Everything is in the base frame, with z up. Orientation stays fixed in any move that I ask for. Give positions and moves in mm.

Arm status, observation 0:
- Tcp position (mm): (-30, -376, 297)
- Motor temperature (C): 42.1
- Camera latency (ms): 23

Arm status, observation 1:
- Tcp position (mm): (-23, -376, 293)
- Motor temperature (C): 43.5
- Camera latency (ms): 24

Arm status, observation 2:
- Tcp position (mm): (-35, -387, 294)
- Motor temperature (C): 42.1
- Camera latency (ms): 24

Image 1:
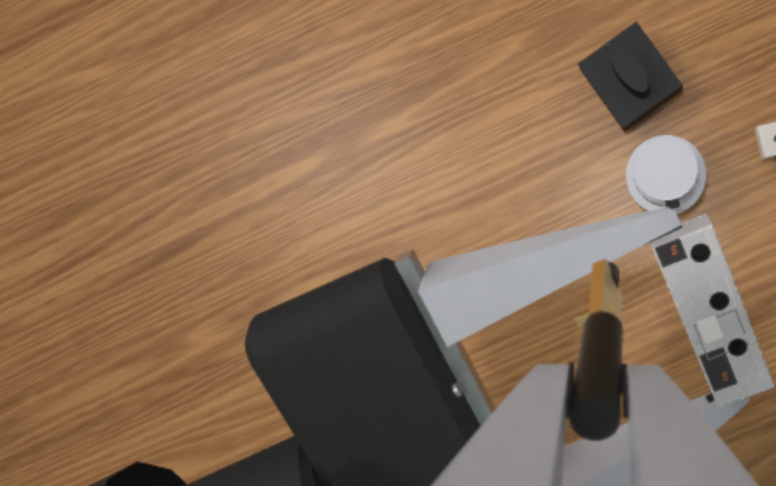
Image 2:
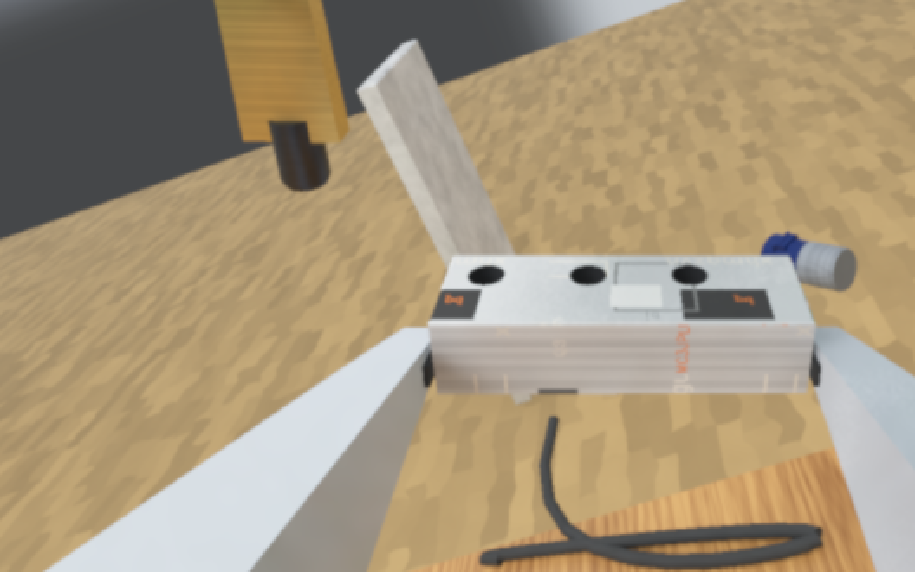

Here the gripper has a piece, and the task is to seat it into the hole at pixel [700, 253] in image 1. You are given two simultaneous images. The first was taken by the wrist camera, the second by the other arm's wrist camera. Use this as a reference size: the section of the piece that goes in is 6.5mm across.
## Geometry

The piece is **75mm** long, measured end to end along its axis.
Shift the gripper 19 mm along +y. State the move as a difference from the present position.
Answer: (0, 19, 0)
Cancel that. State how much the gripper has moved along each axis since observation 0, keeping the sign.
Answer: (-5, -11, -3)
